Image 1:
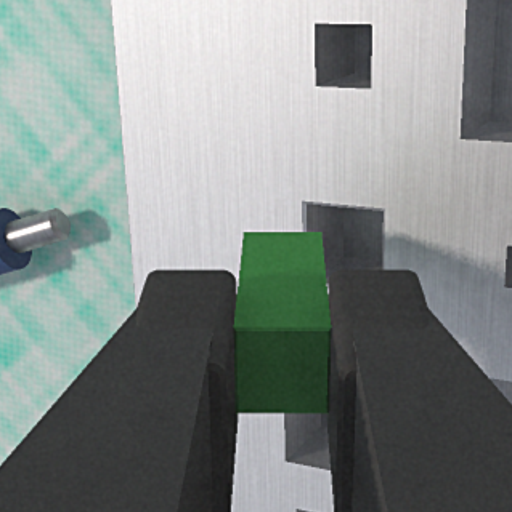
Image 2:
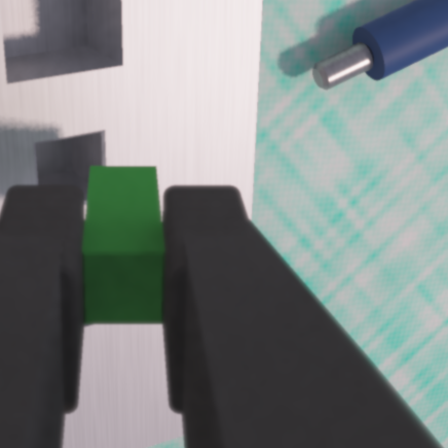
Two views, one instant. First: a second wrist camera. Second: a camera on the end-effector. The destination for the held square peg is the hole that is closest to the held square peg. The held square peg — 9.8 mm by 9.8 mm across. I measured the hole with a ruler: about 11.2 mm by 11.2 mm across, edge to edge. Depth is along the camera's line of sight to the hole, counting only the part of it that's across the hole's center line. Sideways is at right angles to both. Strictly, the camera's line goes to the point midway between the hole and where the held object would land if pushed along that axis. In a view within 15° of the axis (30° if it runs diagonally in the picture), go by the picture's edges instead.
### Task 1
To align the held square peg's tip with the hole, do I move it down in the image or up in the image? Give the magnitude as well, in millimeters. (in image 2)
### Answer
Down, 2.3 mm
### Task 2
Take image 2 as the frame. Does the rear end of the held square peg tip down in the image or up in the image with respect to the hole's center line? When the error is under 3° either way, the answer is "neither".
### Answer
Down
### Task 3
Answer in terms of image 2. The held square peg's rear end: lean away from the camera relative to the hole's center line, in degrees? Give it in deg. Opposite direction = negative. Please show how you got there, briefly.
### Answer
Tip at (123, 196)
30 mm back along its center line: (123, 285)
If it were straight, that would be at (227, 282)
The difference has a component of 61.8 px toward the camera
At about 6.24 px/mm, that's 61.8 / 6.24 = 9.9 mm
Its rear end leans asin(9.9 / 30) = 19° that way, so its tip points away from the camera
Answer: -19
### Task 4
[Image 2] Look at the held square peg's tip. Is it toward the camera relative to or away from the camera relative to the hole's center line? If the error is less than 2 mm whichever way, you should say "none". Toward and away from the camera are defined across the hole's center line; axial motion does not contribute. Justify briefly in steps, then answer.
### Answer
Image 2: tip at (123, 196), hole at (71, 172)
Image 1: tip at (282, 267), hole at (342, 248)
Let g be the gap along the axis, d the offset away from image 2's camera, and s the offset downward in image 2
s ≈ -2.3 mm
In image 2 it looks 8.2 mm out along the axis: 0.51 g + 0.86 d + 0.01 s = 8.2
In image 1 it looks -2.3 mm across the axis (down is positive): -1.0 d - 0.1 s = -2.3
Solving: g = 11.9 mm, d = 2.5 mm
Answer: Away
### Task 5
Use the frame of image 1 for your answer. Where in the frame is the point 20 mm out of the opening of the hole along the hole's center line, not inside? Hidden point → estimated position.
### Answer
(279, 291)
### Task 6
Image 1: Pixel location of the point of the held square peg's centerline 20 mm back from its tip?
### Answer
(282, 329)
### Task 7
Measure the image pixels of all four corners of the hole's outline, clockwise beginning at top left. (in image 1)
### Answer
(305, 204), (382, 211), (380, 292), (306, 282)
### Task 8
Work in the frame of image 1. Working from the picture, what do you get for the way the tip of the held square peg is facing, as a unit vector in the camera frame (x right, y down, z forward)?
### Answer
[0.00, -0.44, 0.90]
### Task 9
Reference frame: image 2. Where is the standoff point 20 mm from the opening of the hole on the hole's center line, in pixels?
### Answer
(126, 219)
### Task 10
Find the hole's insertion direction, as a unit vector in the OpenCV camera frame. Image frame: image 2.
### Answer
[-0.43, -0.43, 0.79]
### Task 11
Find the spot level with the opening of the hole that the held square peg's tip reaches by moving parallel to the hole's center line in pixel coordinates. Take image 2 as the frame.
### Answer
(91, 170)
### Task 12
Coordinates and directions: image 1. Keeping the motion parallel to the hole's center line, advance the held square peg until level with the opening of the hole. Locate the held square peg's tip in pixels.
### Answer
(319, 243)
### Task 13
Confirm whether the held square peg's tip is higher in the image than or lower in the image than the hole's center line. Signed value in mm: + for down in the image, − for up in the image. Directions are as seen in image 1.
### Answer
-0.2
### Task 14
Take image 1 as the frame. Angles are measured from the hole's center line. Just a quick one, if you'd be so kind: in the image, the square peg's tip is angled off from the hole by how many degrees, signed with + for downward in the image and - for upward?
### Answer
-2°
